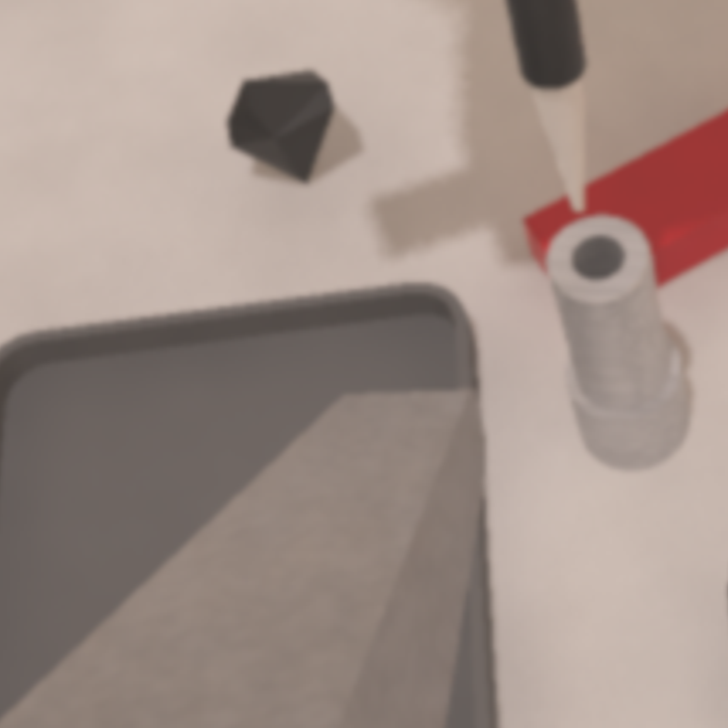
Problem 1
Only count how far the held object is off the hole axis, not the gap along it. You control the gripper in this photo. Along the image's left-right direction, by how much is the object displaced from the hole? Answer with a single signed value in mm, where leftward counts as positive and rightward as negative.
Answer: +1.4 mm
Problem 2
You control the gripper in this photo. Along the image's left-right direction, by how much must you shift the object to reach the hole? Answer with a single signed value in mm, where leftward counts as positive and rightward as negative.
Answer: -1.4 mm
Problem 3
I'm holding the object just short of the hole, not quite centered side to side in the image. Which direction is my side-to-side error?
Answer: Leftward.
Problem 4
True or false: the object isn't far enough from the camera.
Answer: False
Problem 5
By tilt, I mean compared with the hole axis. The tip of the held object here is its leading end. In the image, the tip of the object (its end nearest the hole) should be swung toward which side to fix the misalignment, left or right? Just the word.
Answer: right
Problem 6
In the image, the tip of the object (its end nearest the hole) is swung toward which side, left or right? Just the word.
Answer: left
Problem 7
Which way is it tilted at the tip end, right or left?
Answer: left
